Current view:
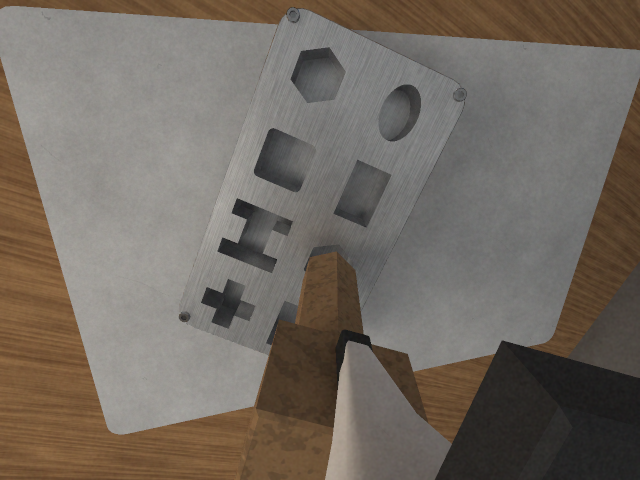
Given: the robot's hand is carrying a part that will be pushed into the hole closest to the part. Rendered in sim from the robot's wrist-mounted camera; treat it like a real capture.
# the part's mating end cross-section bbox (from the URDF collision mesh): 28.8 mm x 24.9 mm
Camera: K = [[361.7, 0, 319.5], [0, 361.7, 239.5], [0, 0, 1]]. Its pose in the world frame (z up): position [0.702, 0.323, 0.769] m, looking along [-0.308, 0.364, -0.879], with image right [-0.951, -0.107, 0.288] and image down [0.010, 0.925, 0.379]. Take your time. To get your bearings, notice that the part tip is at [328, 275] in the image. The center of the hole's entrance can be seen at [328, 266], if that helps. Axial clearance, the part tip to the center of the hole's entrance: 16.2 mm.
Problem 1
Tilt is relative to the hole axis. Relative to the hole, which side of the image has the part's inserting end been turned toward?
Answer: Right

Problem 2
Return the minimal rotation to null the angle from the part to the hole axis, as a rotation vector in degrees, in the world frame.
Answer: [4, -1, -2]

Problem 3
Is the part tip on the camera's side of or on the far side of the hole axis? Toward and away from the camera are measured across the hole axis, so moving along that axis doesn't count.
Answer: Camera's side

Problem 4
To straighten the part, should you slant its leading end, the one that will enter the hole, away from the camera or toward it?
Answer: away

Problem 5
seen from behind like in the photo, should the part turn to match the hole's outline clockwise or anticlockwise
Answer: clockwise
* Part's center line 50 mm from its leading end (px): [327, 329]
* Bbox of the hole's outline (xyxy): [304, 244, 352, 288]
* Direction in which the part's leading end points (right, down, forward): [0.04, -0.34, 0.94]
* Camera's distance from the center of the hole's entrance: 20.9 cm
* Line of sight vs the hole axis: 20°
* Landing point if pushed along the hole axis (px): [328, 265]
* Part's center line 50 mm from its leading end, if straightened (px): [331, 321]
